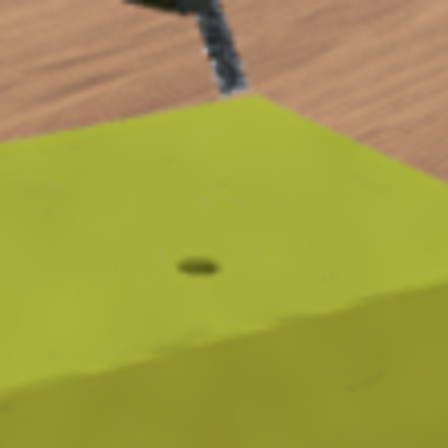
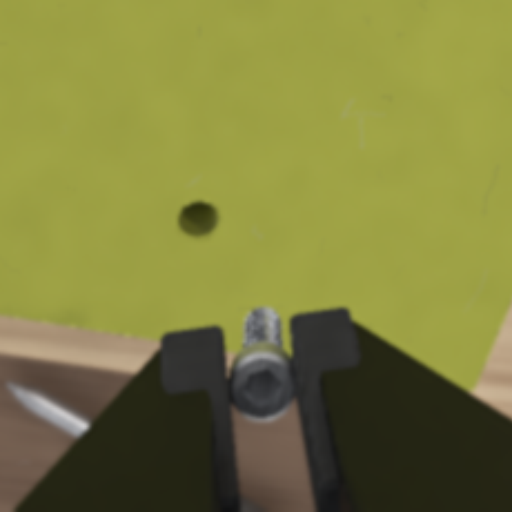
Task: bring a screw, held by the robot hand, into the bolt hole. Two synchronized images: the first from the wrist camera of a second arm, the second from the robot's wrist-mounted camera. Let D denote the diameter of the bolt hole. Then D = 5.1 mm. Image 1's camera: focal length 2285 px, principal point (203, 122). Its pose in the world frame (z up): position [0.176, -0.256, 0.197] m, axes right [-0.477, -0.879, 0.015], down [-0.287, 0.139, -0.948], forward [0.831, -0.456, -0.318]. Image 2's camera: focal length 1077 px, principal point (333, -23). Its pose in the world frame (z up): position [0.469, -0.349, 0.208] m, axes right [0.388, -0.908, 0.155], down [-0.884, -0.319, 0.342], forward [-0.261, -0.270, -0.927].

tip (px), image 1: (234, 91)
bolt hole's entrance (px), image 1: (200, 265)
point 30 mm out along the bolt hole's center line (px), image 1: (204, 27)
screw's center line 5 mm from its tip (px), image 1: (221, 52)
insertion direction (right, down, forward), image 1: [-0.02, 0.95, 0.32]
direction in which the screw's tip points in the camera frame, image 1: [0.31, 0.94, 0.15]
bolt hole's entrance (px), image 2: (198, 221)
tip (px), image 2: (262, 324)
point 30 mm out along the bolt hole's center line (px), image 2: (210, 390)
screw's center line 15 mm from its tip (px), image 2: (262, 375)
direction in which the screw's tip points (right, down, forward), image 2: [-0.06, 0.01, 1.00]
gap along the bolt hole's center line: 20.7 mm
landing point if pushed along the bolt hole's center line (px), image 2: (247, 218)
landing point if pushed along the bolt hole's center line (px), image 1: (231, 252)

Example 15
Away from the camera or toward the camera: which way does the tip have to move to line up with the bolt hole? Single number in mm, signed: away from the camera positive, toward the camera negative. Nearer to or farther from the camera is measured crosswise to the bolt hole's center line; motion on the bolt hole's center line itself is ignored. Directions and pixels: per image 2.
-0.5

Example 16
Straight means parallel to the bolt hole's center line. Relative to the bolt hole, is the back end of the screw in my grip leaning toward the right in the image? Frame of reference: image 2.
No

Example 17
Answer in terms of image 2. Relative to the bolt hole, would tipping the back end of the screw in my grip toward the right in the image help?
Yes

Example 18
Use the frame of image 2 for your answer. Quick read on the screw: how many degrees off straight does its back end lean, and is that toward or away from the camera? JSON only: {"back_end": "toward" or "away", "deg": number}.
{"back_end": "toward", "deg": 21}

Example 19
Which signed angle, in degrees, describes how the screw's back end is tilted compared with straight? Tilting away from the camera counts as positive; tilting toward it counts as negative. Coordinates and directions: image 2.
-21°

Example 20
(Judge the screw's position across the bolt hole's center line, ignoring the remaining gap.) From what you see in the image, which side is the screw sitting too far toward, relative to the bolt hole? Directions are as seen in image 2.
The right

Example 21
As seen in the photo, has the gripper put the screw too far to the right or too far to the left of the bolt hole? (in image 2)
It has put it too far to the right.

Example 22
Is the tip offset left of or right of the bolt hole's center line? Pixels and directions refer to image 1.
right

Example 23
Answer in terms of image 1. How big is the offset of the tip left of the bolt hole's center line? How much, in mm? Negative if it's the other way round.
-3.8

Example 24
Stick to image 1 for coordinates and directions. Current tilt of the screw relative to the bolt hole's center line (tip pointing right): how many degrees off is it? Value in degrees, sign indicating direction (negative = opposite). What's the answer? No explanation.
+19

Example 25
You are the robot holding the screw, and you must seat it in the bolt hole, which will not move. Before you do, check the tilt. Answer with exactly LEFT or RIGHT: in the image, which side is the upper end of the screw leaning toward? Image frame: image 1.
LEFT
